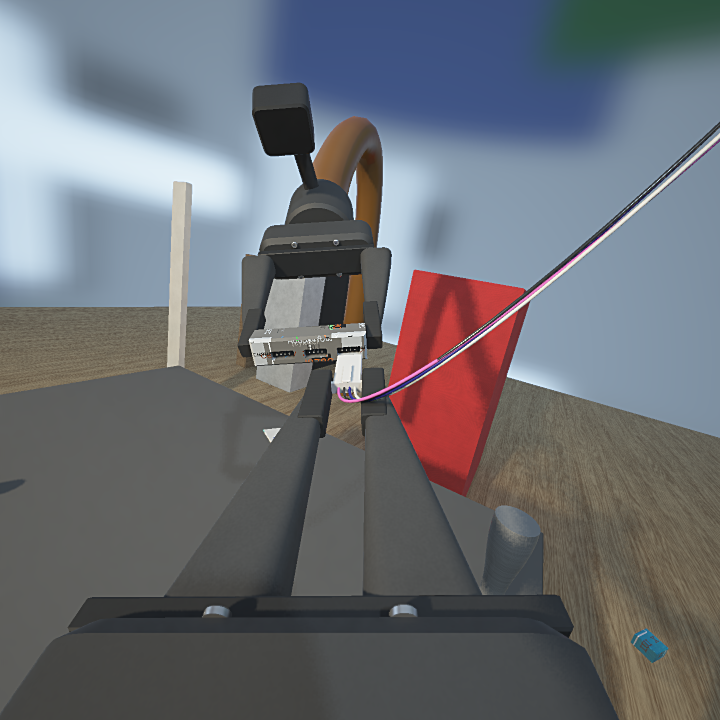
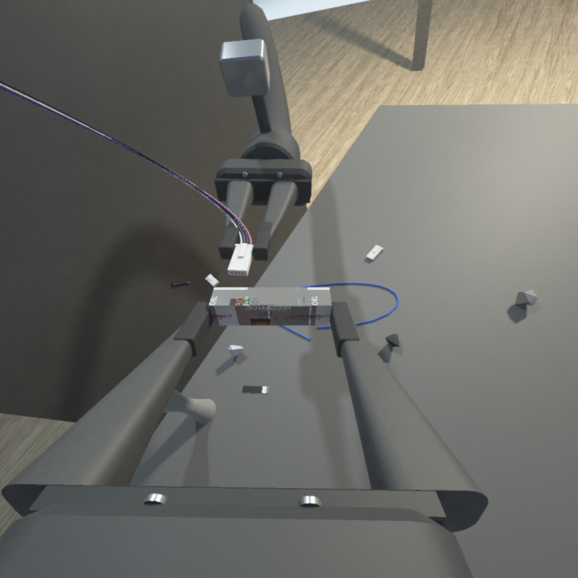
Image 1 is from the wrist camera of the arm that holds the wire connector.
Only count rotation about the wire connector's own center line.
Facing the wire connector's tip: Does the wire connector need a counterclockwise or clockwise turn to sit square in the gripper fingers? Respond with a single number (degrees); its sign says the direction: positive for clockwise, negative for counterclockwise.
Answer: -1
